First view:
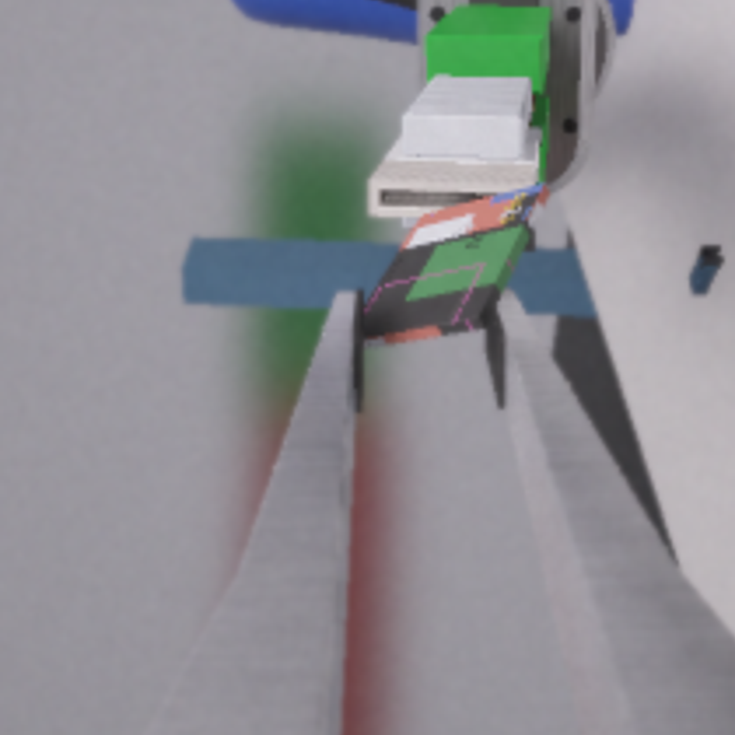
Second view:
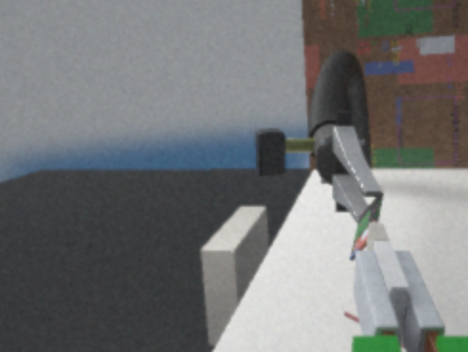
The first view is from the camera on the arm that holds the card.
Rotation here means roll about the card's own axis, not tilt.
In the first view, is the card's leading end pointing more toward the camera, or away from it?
away
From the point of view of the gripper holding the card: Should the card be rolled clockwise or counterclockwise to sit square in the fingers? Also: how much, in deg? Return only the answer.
clockwise, 31 deg
